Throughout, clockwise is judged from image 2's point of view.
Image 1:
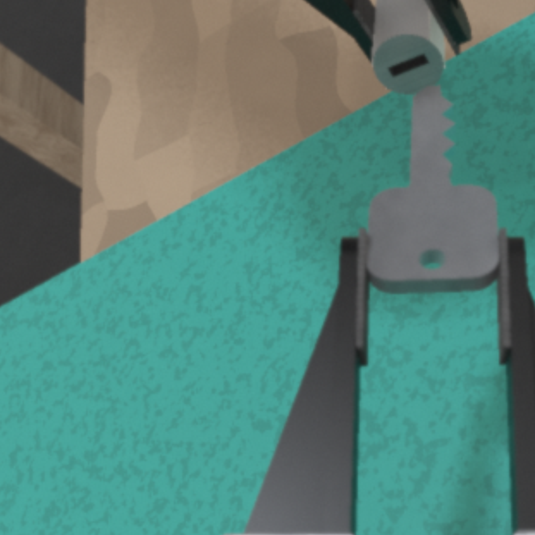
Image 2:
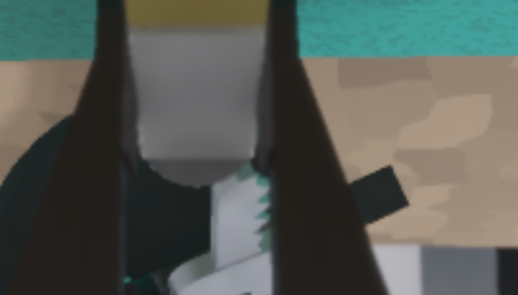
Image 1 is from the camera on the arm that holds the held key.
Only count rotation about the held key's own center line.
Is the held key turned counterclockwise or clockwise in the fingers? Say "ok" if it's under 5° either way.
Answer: ok
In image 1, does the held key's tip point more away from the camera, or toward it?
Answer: Away
